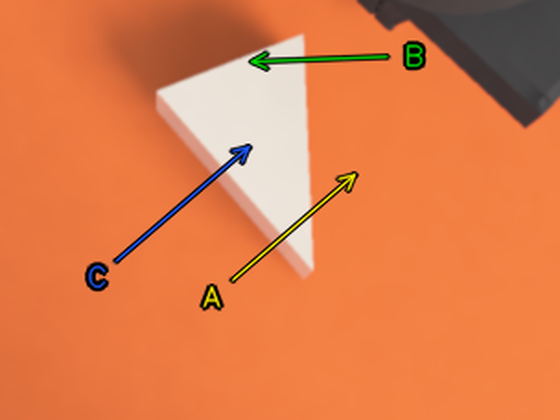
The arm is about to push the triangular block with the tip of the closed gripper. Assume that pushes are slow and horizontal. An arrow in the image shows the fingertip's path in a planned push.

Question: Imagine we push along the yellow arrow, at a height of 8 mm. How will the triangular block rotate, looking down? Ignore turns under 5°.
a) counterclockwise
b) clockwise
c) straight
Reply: a
